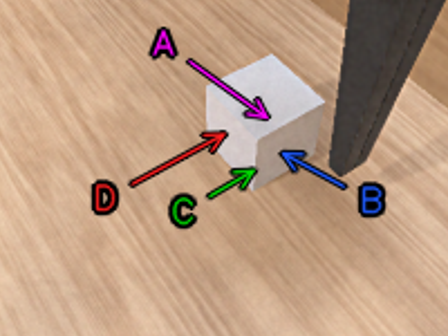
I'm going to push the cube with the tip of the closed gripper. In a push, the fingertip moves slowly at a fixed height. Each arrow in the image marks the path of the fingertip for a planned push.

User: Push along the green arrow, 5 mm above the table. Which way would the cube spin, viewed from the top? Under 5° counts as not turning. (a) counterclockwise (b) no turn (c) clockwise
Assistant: a
